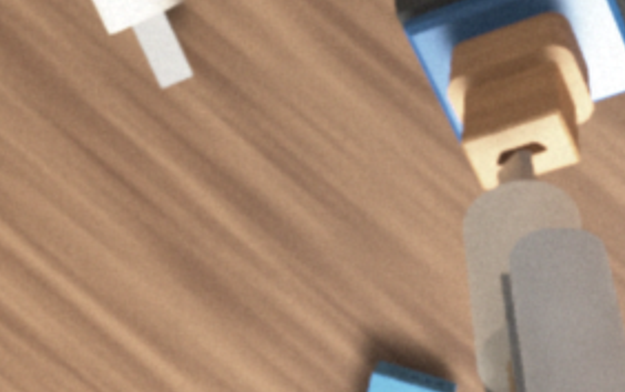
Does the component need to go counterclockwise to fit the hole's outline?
No

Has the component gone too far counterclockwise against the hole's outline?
Yes

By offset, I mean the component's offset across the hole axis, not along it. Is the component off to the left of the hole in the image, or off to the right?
It's off to the left.

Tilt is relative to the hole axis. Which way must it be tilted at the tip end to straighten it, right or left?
right

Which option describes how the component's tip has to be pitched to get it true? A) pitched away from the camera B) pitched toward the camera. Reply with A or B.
A

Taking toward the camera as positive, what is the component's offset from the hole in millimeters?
1 mm
